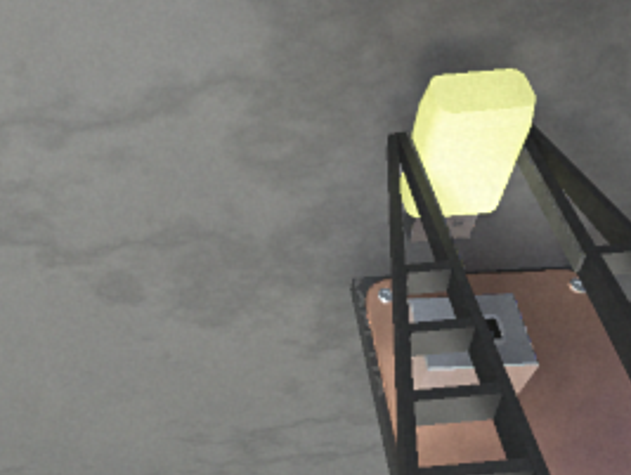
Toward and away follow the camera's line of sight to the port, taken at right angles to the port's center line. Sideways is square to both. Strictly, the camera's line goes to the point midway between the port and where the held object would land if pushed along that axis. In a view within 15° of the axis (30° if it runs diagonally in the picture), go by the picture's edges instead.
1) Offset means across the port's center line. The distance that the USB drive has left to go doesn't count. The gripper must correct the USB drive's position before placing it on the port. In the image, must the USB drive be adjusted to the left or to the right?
To the right

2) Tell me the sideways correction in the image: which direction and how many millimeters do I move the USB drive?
Right, 14.5 mm

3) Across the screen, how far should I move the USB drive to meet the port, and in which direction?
14.5 mm to the right
